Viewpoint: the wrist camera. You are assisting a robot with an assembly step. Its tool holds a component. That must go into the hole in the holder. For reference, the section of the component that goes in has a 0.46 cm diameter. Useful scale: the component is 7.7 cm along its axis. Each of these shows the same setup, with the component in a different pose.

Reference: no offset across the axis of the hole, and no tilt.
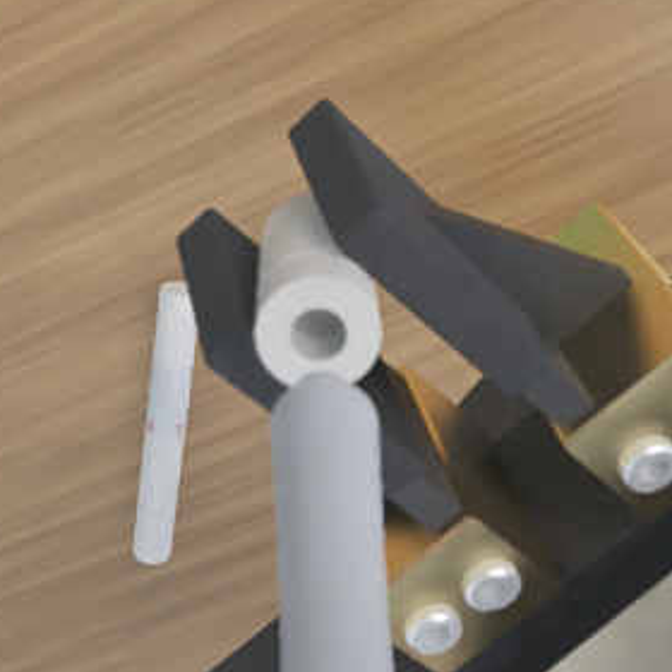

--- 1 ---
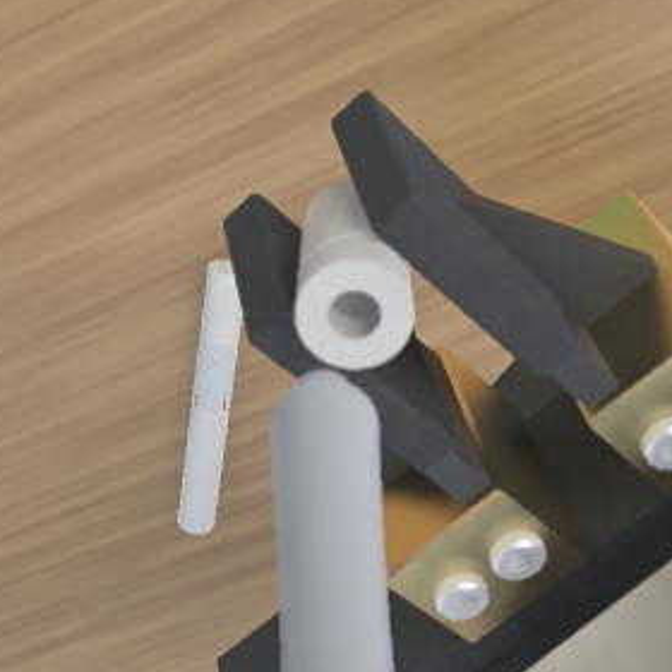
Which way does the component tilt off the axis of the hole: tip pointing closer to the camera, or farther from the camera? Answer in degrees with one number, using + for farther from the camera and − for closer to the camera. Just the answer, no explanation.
1
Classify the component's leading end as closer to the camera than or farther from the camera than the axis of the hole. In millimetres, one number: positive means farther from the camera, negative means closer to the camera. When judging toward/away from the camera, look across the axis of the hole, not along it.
-1.4
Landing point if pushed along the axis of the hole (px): [325, 300]
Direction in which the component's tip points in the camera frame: [0.01, -0.41, 0.91]

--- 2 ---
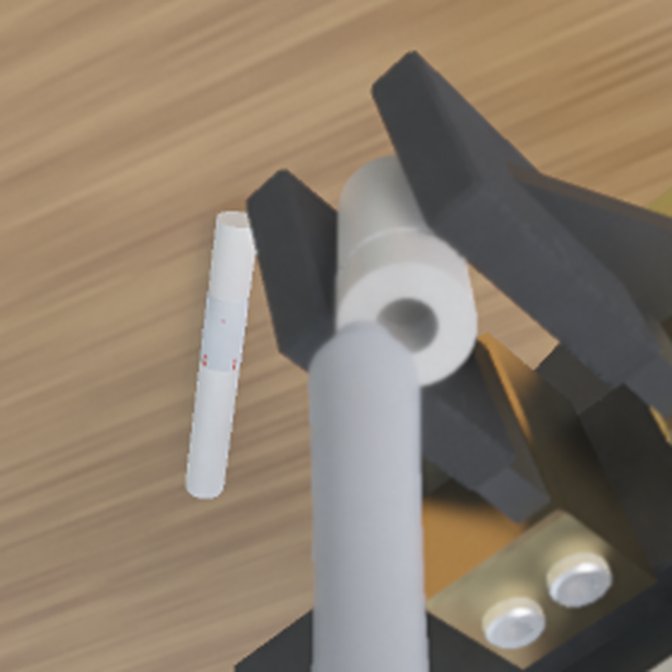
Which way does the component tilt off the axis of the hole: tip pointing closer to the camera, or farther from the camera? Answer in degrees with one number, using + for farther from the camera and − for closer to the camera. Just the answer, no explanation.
0
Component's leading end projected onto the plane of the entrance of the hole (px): [362, 329]
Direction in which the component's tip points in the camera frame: [0.05, -0.47, 0.88]

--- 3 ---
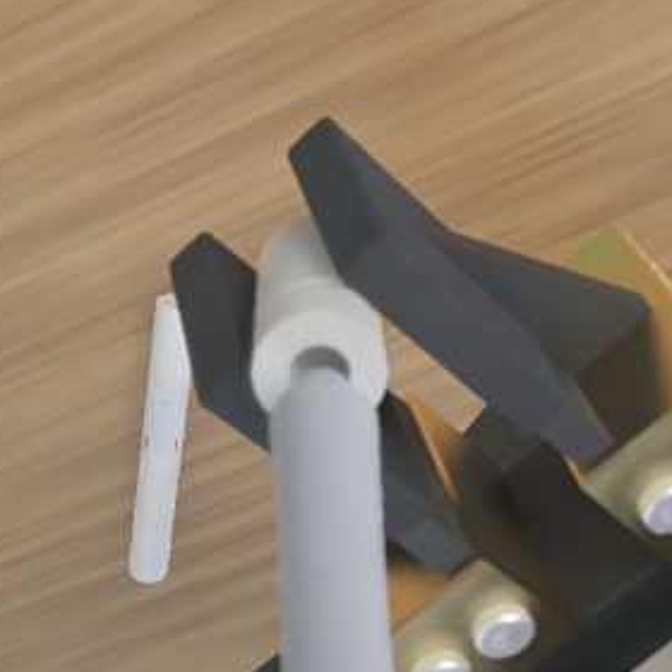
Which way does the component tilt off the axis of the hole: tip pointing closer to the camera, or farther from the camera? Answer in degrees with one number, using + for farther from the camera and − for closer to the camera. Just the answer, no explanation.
0
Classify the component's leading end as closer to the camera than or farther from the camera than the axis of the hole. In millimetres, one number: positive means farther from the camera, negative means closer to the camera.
0.0
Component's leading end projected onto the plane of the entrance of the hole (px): [320, 373]
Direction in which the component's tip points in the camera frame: [0.01, -0.41, 0.91]

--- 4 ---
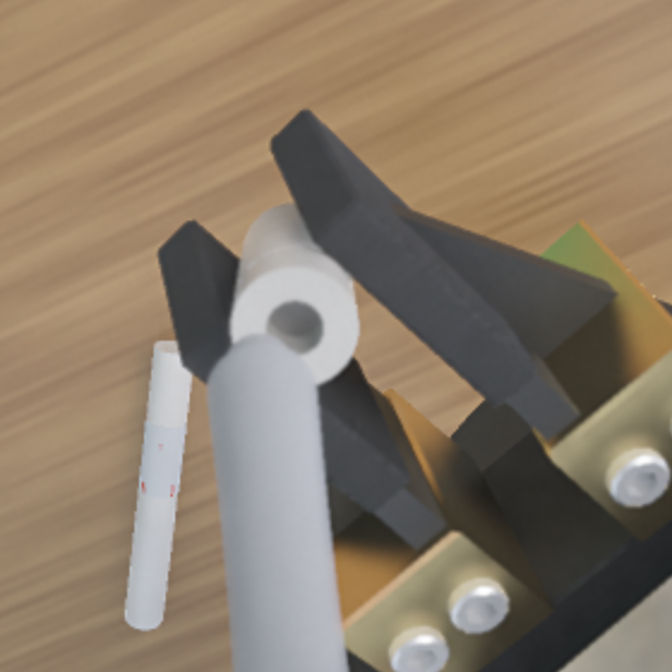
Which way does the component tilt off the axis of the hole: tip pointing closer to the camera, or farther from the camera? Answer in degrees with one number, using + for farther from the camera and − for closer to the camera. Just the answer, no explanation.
-8
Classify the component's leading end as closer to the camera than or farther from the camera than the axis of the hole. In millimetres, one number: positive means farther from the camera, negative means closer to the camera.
-1.1
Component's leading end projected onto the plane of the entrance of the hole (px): [261, 314]
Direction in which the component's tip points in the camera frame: [-0.06, -0.46, 0.89]

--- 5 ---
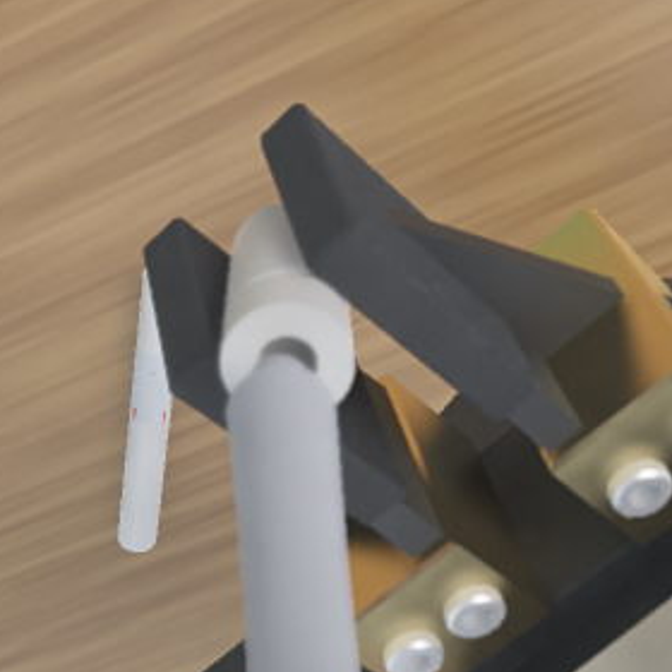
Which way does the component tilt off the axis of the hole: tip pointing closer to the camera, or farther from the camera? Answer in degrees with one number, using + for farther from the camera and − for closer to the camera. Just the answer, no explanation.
0
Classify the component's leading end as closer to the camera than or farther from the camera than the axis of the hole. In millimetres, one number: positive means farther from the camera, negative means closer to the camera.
-0.9
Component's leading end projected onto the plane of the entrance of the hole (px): [278, 353]
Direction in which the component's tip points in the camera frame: [-0.03, -0.43, 0.90]

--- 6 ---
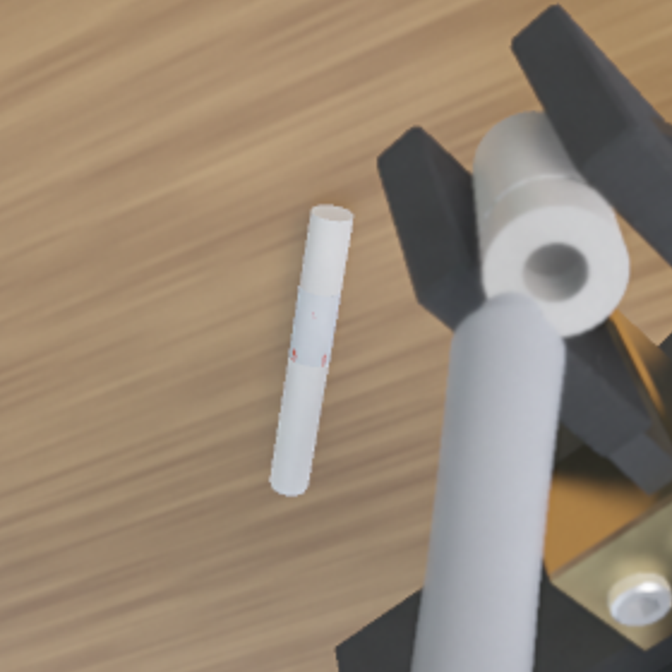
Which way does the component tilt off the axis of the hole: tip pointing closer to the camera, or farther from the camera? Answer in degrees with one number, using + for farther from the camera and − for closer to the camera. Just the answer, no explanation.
-2
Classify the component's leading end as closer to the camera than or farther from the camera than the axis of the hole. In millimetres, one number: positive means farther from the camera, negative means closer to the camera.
1.2
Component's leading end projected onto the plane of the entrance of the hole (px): [507, 296]
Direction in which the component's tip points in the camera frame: [0.21, -0.51, 0.83]

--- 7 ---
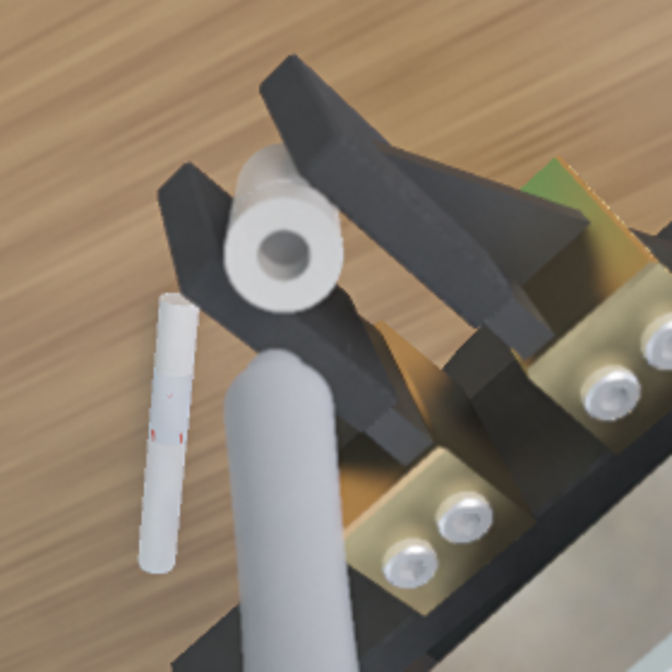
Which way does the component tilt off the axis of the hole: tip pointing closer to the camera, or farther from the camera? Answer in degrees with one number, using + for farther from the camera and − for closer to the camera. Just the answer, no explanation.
-5
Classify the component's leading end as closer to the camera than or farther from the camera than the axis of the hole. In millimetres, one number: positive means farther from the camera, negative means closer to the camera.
3.1
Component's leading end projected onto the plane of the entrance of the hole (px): [278, 289]
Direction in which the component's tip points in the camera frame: [-0.04, -0.43, 0.90]
